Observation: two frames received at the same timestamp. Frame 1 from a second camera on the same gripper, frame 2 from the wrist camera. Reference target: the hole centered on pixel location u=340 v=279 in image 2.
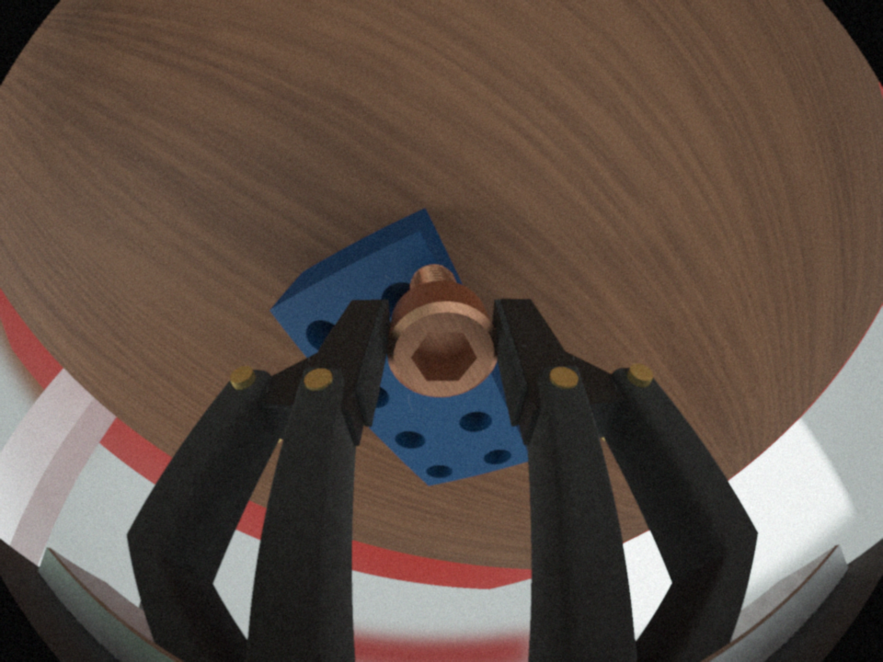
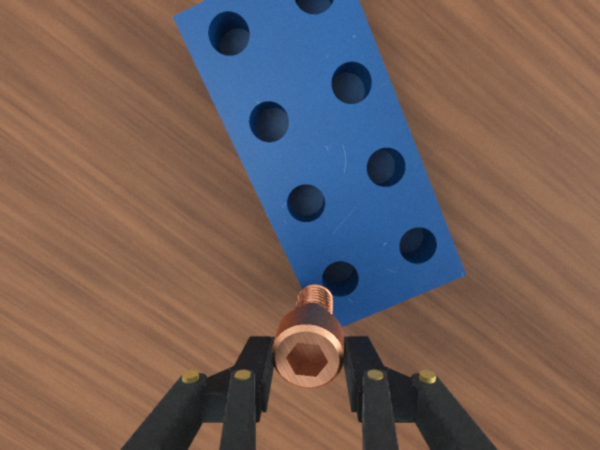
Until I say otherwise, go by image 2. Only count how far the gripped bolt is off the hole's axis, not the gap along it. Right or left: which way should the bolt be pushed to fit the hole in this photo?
It should be pushed to the right.
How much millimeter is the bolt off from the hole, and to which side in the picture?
12.4 mm to the left
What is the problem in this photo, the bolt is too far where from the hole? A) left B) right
A
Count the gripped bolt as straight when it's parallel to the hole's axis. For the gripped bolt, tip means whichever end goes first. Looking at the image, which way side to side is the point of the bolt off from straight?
Right
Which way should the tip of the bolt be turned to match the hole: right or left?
Left
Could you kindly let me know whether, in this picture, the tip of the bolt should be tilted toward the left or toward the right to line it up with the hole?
The tip should be tilted toward the left.
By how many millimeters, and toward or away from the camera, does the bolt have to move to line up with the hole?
6.8 mm toward the camera.
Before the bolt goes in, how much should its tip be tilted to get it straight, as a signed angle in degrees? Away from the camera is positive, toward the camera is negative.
+5°
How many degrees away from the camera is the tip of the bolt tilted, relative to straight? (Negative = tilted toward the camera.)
-5°
